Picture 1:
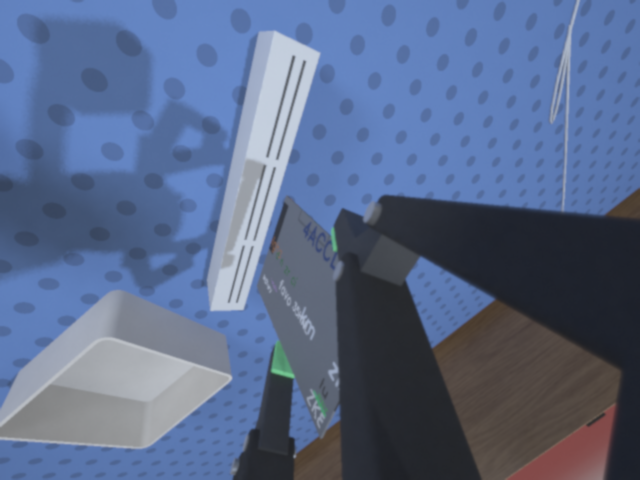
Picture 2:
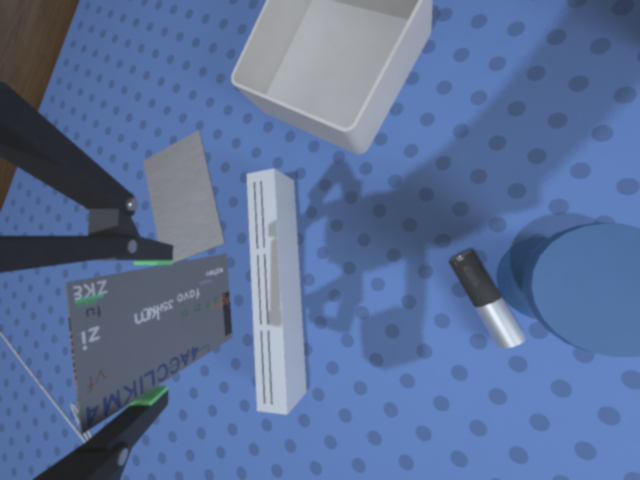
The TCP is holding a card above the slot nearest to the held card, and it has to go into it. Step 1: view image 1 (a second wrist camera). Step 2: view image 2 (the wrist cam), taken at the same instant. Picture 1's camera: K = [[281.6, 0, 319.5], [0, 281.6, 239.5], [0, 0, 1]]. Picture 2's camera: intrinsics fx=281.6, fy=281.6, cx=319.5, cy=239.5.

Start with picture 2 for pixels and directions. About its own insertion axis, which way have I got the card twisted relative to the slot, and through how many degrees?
Clockwise, through 3.9 degrees.
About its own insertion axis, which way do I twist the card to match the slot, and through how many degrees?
Counterclockwise, through 3.9 degrees.
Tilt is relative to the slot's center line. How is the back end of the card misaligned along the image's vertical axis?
Tilted down
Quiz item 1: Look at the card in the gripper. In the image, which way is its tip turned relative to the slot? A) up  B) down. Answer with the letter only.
A
